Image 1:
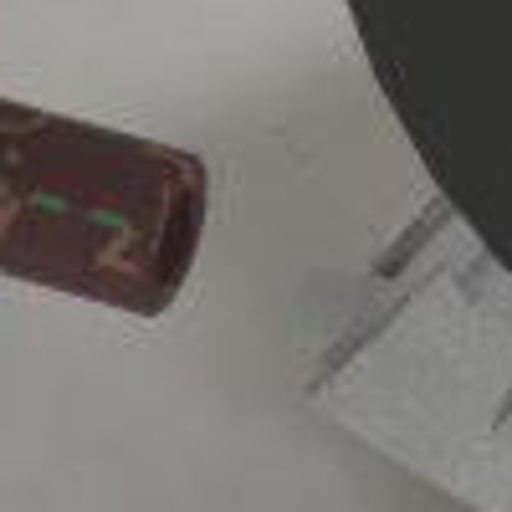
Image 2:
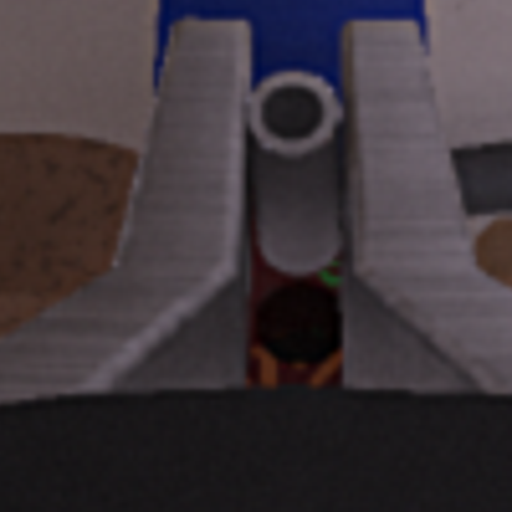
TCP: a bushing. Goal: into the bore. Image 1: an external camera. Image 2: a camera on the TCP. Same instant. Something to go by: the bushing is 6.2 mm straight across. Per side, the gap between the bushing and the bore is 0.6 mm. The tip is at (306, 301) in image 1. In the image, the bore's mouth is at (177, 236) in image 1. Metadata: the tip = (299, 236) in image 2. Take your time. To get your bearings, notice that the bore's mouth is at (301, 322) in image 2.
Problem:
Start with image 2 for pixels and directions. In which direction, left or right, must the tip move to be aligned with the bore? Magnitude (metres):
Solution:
Right, 0.0002 m

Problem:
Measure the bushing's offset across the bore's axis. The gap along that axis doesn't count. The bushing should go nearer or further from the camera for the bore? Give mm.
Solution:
Nearer, 3.5 mm.

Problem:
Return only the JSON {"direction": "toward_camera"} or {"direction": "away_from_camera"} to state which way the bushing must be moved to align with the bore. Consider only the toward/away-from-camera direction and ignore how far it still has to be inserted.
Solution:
{"direction": "toward_camera"}

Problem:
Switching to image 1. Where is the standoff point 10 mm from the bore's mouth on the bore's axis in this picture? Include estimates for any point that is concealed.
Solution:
(304, 273)

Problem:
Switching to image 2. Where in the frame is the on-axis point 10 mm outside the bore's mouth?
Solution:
(301, 277)

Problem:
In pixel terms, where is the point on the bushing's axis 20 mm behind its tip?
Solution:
(293, 125)

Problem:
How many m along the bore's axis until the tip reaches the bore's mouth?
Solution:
0.0100 m

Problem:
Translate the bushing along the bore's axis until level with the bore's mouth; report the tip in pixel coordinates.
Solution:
(299, 283)

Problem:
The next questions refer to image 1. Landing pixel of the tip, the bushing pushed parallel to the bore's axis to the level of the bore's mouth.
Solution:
(180, 264)
